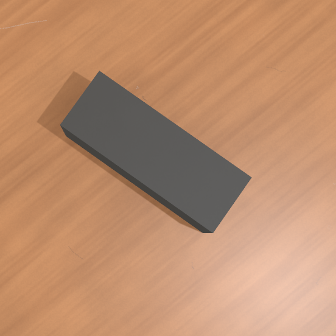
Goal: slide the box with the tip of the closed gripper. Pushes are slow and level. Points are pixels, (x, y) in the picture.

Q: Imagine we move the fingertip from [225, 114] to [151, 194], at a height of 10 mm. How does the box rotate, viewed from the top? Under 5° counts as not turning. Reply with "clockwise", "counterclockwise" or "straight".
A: clockwise
